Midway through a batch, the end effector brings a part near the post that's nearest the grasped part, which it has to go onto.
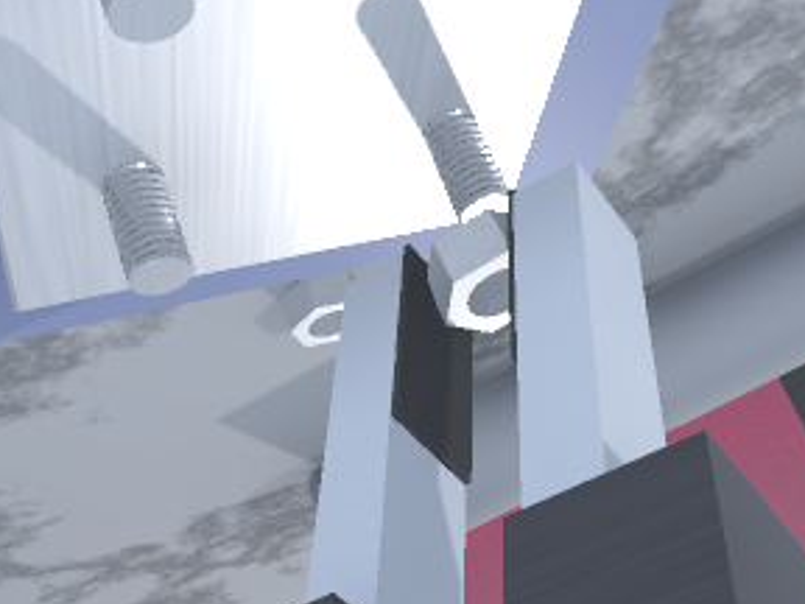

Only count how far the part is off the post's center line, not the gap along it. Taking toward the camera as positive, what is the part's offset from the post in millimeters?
11.0 mm
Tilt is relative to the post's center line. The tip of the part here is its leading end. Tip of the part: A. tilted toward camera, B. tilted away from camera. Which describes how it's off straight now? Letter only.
B
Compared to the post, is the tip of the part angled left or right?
Left.
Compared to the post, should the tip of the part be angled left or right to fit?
Right.
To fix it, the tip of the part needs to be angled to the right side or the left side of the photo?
It needs to be angled to the right side.
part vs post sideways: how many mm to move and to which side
2.8 mm, right
